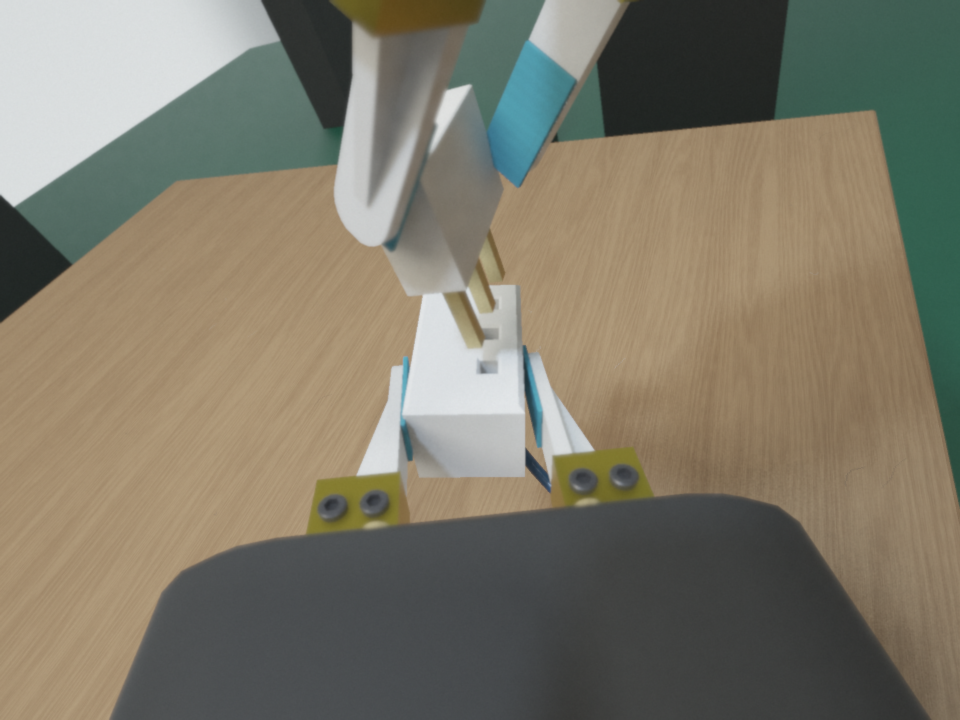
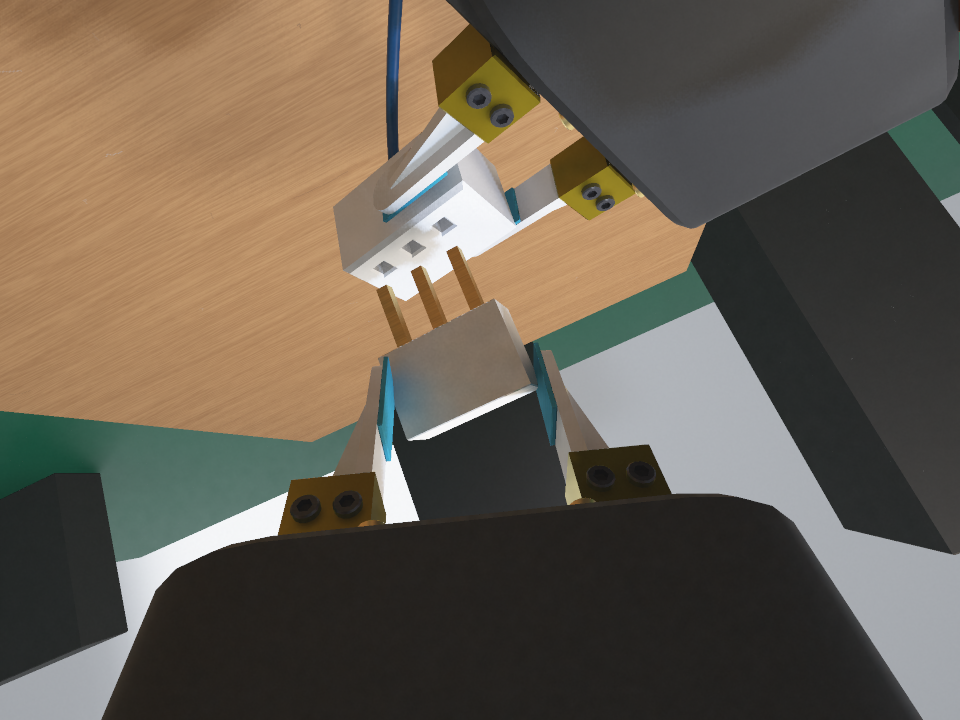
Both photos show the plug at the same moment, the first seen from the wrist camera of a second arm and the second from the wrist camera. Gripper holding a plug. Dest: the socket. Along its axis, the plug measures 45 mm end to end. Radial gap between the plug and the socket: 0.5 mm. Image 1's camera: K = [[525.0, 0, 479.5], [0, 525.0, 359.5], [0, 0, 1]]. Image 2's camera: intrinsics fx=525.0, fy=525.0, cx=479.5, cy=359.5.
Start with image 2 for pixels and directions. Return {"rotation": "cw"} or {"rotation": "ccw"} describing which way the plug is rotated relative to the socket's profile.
{"rotation": "cw"}
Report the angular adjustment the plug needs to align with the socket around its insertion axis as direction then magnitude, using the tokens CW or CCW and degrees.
CCW 12
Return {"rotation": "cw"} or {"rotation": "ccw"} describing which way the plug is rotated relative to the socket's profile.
{"rotation": "cw"}
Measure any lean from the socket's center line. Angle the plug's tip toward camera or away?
away
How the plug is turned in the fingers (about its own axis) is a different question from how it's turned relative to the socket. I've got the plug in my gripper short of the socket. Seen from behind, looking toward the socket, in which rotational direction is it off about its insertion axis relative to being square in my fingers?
Counter-clockwise
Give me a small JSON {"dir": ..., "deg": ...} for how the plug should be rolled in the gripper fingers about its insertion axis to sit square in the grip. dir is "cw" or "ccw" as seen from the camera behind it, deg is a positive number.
{"dir": "cw", "deg": 21}
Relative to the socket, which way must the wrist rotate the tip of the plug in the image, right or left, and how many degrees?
Right, 8 degrees
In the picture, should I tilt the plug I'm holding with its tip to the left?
No
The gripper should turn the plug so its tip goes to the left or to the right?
So the tip goes to the right.
